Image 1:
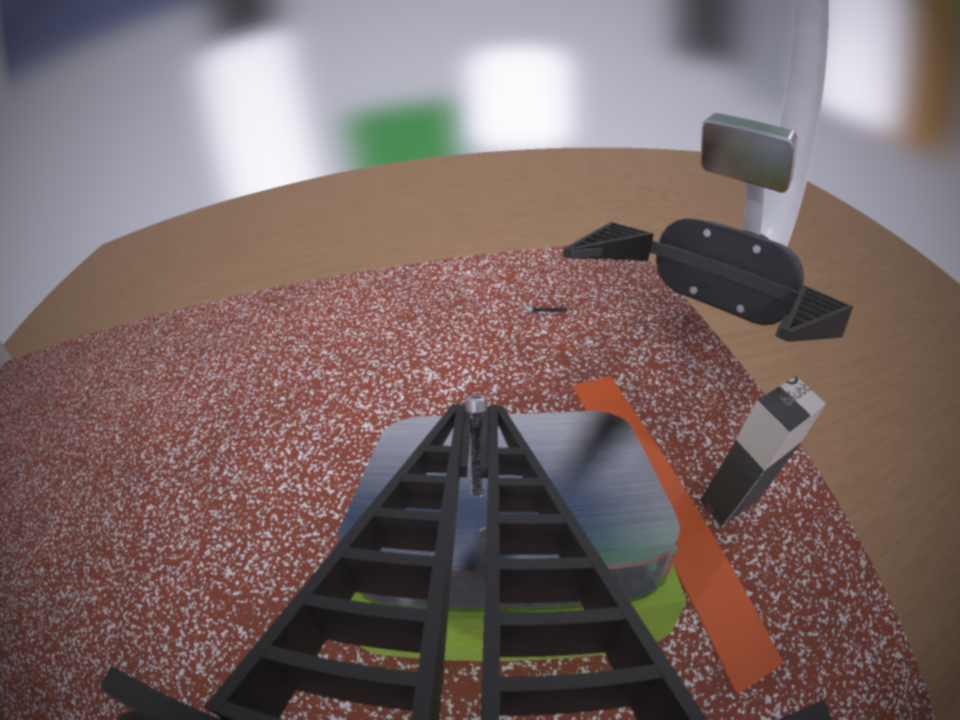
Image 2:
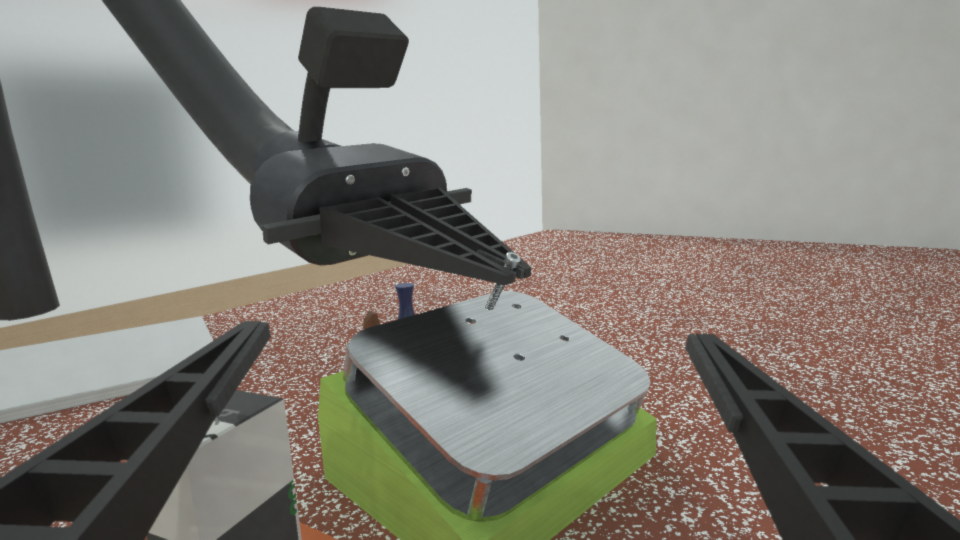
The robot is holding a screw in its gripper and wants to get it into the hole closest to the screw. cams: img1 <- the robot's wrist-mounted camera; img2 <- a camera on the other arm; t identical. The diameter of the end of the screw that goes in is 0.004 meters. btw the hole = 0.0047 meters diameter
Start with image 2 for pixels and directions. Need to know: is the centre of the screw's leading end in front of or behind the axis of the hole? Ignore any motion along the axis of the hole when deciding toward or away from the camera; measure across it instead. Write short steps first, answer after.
Image 2: tip at [489, 308], hole at [470, 320]
Image 1: tip at [477, 495], hole at [487, 532]
Let g be the gap along the axis, d the offset away from image 2's camera, and s the offset to the right in image 2
s ≈ 7.1 mm
In image 2 it looks 7.2 mm out along the axis: 0.86 g + 0.51 d - 0.01 s = 7.2
In image 1 it looks 11.9 mm out along the axis: 0.7 g - 0.43 d + 0.57 s = 11.9
Solving: g = 9.8 mm, d = -2.3 mm
Answer: In front
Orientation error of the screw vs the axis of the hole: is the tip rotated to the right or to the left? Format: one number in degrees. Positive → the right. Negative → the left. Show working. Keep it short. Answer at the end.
Tip at [489, 308]
30 mm back along its center line: [513, 257]
If it were straight, that would be at [502, 247]
The difference has a component of 12.1 px to the right
At about 2.39 px/mm, that's 12.1 / 2.39 = 5.1 mm
Its tail end leans asin(5.1 / 30) = 10° that way, so its tip points to the left
Answer: -10
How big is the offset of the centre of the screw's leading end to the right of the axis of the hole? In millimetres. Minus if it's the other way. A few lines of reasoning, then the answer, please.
Tip at [489, 308], hole at [470, 320]
Gap along the axis ≈ 9.8 mm
Pushed straight in, it lands at [484, 326]
Its miss has a component of 15.4 px to the right
Scale that way ≈ 2.19 px/mm
Offset = 15.4 / 2.19 = 7.0 mm
Answer: 7.0
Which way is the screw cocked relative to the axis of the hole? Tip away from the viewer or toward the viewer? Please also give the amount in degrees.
11° away
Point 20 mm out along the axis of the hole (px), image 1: [484, 482]
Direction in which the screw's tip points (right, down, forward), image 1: [0.01, 0.99, 0.12]
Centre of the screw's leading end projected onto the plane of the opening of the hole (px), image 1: [478, 518]
